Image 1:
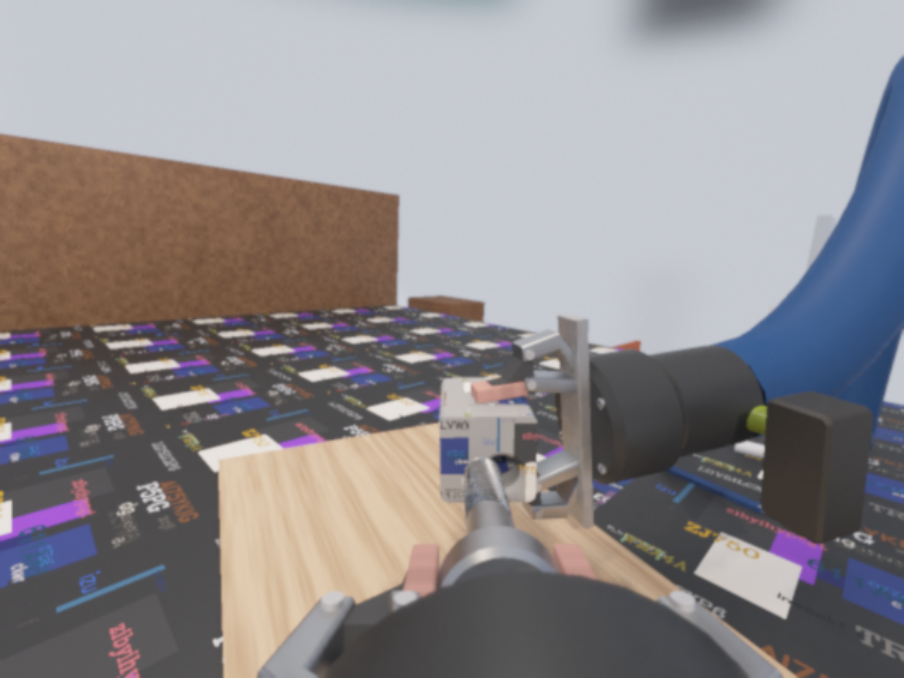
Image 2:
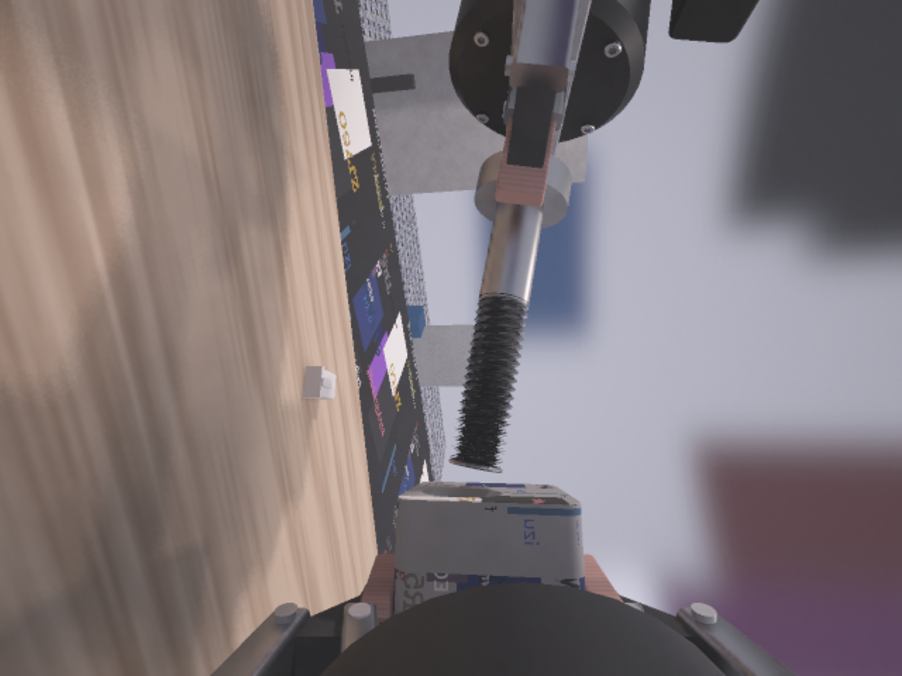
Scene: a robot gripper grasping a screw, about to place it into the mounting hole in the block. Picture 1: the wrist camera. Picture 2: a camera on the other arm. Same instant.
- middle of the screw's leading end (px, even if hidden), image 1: (481, 473)
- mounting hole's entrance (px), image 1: (502, 473)
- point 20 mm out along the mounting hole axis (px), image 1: (507, 498)
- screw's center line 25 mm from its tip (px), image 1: (485, 495)
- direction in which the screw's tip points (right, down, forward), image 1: [0.02, -0.02, 1.00]
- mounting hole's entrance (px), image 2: (462, 492)
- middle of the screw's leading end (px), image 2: (475, 467)
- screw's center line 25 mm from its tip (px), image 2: (490, 381)
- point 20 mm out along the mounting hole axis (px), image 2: (463, 413)
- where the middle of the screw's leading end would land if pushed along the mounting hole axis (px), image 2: (475, 488)
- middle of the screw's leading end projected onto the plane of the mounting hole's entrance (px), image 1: (481, 467)

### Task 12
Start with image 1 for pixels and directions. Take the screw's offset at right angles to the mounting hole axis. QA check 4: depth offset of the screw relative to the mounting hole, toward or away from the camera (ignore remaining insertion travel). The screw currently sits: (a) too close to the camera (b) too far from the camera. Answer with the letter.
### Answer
a

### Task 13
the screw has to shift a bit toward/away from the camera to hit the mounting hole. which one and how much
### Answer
away, 4.7 mm

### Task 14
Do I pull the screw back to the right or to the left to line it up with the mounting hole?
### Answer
right

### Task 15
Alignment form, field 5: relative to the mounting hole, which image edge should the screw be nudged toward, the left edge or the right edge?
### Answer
Right edge

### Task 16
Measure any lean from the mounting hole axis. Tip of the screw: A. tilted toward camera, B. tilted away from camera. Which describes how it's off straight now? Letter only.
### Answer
B

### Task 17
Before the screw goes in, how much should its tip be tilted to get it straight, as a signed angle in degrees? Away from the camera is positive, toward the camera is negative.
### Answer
-10°

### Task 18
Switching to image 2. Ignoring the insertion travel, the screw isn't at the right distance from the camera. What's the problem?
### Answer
It's too far from the camera.
